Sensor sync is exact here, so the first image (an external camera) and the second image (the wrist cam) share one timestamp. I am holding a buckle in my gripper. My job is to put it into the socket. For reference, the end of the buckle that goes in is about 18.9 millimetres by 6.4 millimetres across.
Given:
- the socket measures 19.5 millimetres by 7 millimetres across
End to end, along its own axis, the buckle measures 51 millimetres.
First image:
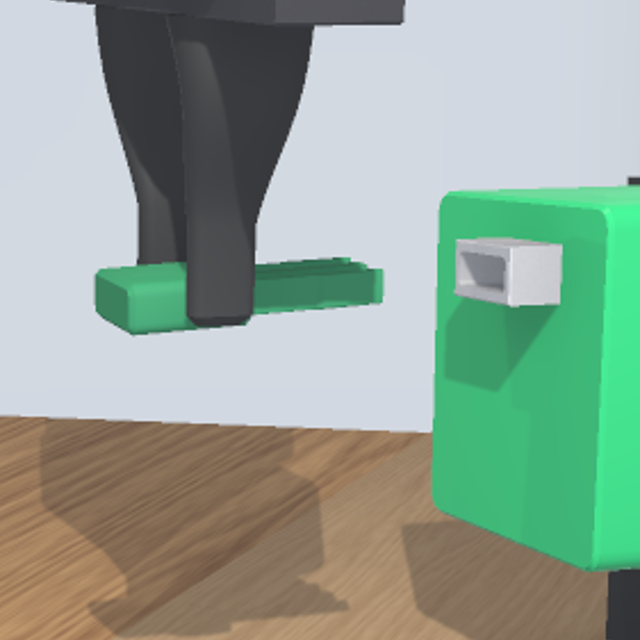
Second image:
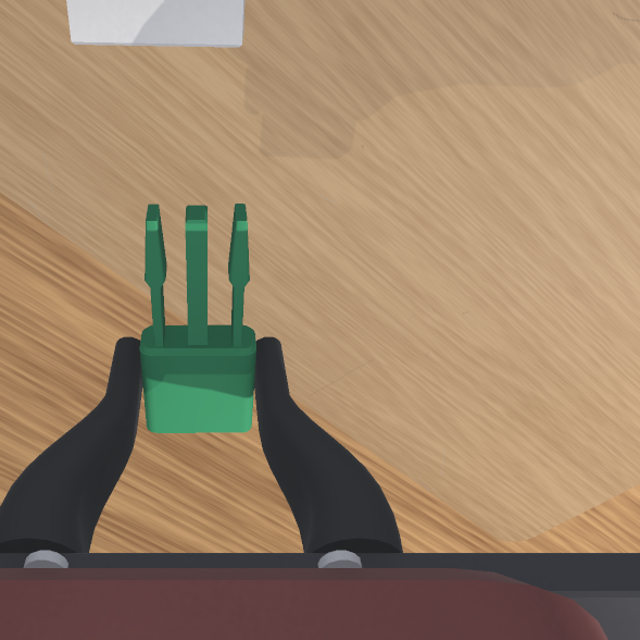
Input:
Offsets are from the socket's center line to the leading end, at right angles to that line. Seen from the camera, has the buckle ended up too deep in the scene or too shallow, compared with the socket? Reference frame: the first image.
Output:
Too shallow
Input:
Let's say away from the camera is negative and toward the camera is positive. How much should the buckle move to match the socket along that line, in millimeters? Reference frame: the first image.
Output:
-5.0 mm
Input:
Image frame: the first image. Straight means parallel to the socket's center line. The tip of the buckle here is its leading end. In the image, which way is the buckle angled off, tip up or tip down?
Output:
Tip up
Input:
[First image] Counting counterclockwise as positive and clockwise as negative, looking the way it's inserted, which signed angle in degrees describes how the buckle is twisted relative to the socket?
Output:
-4°
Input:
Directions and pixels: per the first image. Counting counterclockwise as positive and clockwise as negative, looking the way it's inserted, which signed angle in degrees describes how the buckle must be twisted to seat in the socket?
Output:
4°
